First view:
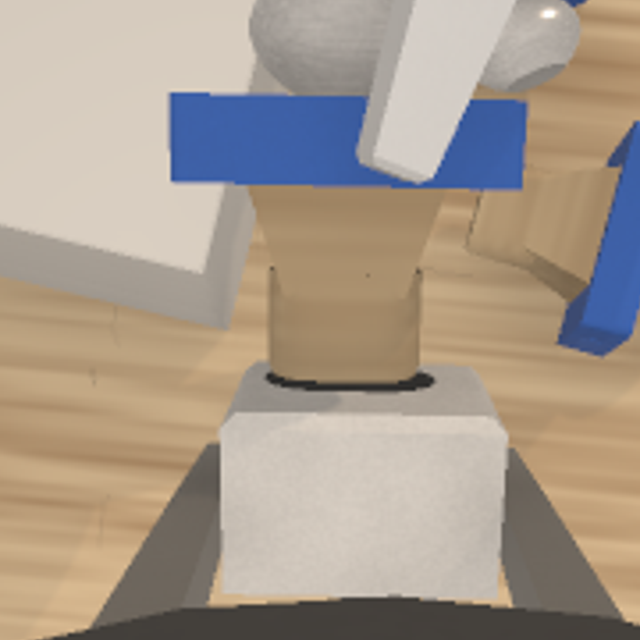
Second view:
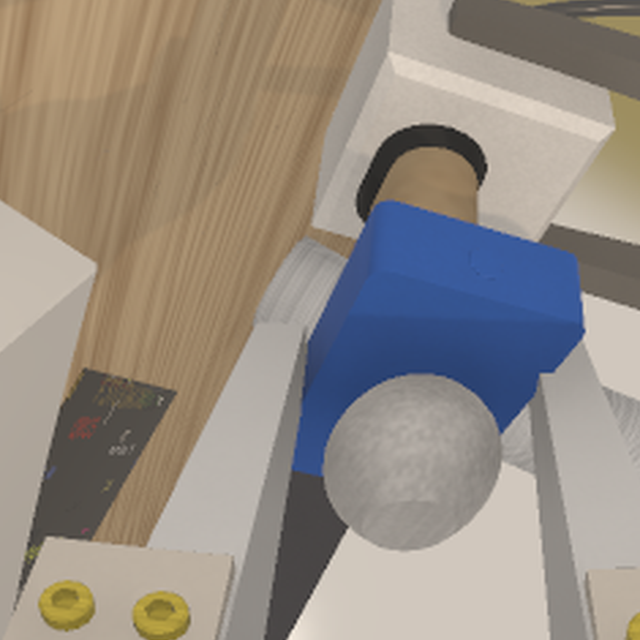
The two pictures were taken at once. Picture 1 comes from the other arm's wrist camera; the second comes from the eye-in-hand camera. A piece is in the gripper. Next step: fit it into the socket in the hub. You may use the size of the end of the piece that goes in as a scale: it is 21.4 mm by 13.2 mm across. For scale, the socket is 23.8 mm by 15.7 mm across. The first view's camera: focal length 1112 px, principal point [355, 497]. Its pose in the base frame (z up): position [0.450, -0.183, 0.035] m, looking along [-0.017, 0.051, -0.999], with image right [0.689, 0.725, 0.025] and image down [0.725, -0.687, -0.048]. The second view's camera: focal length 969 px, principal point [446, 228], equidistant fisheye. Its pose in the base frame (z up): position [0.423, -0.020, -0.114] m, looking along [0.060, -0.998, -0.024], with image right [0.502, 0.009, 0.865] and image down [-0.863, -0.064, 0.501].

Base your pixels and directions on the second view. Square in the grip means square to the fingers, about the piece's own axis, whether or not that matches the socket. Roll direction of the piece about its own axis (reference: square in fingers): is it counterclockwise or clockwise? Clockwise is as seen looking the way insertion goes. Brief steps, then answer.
Across its leading end, its midline runs from [382, 185] to [461, 208]
Square in the fingers, that would run from [379, 195] to [464, 198]
So it's rolled about 19° clockwise
Answer: Clockwise

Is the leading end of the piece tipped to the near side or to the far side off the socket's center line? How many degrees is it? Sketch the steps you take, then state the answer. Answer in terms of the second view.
If it were straight, the piece would be seen about 44° from end-on
It's seen about 44° from end-on
Its tail end leans 44 - 44 = 0°
Answer: 0°

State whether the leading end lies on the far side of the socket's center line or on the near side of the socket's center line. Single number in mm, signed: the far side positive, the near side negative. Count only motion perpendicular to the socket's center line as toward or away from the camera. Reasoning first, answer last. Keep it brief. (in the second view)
The second view: leading end at [422, 197], socket at [420, 186]
The first view: leading end at [343, 372], socket at [350, 378]
Let g be the gap along the axis, d the offset away from the second view's camera, and s the offset to the right in the second view
s ≈ 0.4 mm
In the second view it looks 1.5 mm out along the axis: 0.69 g + 0.73 d = 1.5
In the first view it looks 0.8 mm out along the axis: 0.98 g - 0.07 d - 0.21 s = 0.8
Solving: g = 1.0 mm, d = 1.1 mm
Answer: 1.1

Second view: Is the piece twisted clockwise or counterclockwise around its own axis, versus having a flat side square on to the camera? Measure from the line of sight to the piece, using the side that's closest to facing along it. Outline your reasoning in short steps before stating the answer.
Across its leading end, its midline runs from [382, 185] to [461, 208]
Square to the camera, that would run from [379, 195] to [464, 199]
So it's rolled about 19° clockwise
Answer: Clockwise
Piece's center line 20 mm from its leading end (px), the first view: [346, 229]
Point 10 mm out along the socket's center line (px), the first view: [351, 308]
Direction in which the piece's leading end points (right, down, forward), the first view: [-0.02, 0.95, 0.32]
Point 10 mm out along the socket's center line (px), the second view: [417, 235]
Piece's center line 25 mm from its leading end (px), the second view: [416, 329]
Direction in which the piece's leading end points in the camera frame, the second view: [0.01, -0.72, 0.70]
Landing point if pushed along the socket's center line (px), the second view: [422, 192]
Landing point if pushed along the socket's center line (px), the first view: [343, 379]

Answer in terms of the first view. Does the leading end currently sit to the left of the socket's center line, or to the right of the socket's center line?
Left
